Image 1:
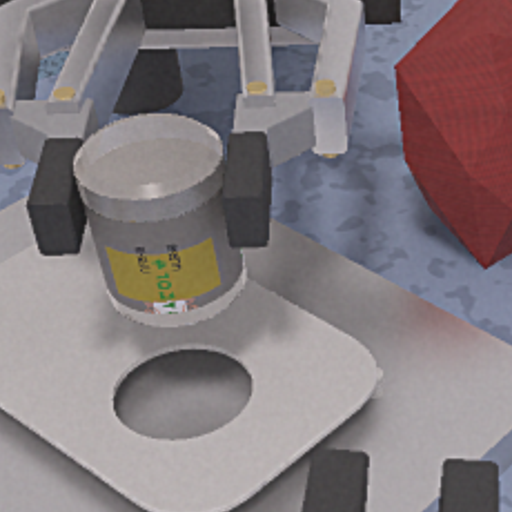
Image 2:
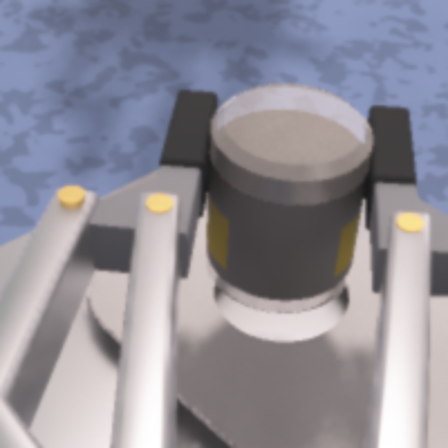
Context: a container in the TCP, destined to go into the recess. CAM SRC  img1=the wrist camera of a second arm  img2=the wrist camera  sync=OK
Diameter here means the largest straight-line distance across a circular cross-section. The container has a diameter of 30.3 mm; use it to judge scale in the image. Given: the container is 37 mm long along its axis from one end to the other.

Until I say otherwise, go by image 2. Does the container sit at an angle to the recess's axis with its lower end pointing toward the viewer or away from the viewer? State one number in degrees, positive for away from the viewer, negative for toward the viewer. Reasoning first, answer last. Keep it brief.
Lower end at (277, 267)
30 mm back along its center line: (290, 153)
If it were straight, that would be at (286, 152)
The difference has a component of 0.2 px away from the viewer
At about 3.14 px/mm, that's 0.2 / 3.14 = 0.1 mm
Its rear end leans asin(0.1 / 30) = 0° that way
So: 0
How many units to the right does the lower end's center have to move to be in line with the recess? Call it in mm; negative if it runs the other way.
+1.2
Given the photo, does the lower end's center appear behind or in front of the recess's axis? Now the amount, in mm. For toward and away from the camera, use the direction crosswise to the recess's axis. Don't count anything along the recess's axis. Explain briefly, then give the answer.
Image 2: lower end at (277, 267), recess at (281, 291)
Image 1: lower end at (179, 288), recess at (183, 390)
Let g be the gap along the axis, d the offset away from image 2's camera, and s the offset to the right in image 2
s ≈ -1.2 mm
In image 2 it looks 4.8 mm out along the axis: 0.71 g + 0.71 d = 4.8
In image 1 it looks 22.5 mm out along the axis: 0.73 g - 0.66 d + 0.15 s = 22.5
Solving: g = 19.5 mm, d = -12.8 mm
So: in front, 12.8 mm
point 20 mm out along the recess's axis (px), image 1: (168, 324)
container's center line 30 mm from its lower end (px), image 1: (153, 177)
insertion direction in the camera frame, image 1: [-0.02, 0.71, 0.70]
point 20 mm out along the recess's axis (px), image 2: (286, 226)
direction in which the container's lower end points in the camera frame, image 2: [-0.13, 0.85, 0.50]
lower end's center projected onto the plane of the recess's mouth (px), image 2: (273, 330)
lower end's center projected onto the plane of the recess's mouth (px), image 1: (192, 352)
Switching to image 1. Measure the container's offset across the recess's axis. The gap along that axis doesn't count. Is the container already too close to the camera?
No
